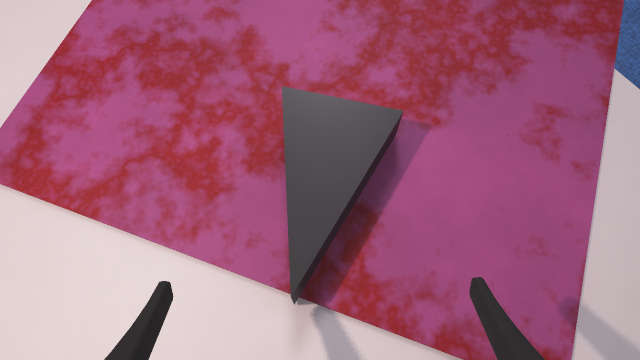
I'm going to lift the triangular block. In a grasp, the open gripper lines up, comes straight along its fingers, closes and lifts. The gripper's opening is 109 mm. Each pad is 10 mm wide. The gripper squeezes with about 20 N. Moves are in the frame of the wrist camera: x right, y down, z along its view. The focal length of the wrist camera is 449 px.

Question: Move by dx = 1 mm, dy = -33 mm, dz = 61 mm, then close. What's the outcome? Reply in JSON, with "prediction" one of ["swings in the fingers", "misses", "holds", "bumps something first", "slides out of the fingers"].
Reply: {"prediction": "misses"}

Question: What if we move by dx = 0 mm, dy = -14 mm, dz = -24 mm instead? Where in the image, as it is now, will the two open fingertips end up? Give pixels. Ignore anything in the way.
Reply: (146, 264) and (496, 259)

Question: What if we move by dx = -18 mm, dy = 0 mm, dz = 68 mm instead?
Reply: (180, 257) and (391, 254)

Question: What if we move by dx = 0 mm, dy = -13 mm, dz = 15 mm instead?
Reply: (184, 246) and (457, 243)

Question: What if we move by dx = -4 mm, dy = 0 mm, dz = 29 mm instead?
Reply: (185, 273) and (439, 270)
